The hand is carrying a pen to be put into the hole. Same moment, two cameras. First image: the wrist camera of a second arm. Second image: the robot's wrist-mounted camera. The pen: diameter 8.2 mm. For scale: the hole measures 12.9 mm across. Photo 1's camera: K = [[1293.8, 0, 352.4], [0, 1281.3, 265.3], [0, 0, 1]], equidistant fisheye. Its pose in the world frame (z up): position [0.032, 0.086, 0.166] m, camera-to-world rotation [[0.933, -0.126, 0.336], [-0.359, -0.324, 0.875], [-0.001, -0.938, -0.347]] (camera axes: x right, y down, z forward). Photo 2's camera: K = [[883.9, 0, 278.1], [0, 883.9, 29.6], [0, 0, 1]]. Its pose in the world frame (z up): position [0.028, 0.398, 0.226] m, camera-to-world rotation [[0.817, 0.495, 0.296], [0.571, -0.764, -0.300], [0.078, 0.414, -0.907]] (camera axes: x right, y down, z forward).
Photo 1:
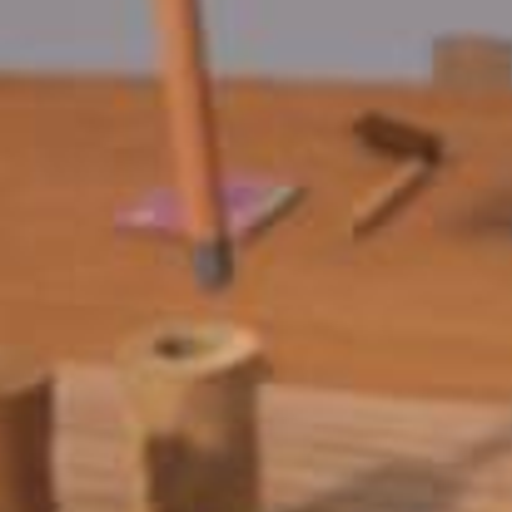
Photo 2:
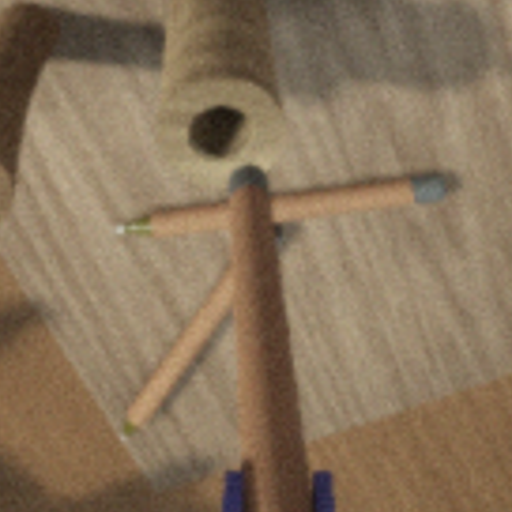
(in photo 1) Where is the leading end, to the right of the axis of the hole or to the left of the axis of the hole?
right

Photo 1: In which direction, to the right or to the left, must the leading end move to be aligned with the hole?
left

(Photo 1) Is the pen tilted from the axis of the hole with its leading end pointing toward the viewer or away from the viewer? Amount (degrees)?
4° toward

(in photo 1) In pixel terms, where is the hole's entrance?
(187, 344)

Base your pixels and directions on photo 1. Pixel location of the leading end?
(215, 284)

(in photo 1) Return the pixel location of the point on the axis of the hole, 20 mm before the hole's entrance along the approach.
(182, 251)

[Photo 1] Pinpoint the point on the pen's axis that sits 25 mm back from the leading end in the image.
(198, 162)

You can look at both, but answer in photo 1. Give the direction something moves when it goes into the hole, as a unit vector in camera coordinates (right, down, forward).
[0.00, 0.94, 0.35]

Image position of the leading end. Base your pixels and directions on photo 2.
(248, 180)

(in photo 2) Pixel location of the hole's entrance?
(222, 134)

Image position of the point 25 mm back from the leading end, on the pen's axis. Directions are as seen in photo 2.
(254, 245)

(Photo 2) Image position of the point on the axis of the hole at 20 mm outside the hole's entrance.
(224, 187)

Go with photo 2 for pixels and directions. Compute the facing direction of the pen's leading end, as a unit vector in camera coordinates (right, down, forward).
[-0.08, -0.30, 0.95]

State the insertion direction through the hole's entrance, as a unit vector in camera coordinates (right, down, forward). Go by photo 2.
[-0.08, -0.41, 0.91]

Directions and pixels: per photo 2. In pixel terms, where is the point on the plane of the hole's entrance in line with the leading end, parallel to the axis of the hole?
(245, 148)

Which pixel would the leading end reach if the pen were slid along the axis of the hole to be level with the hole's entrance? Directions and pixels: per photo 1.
(217, 340)
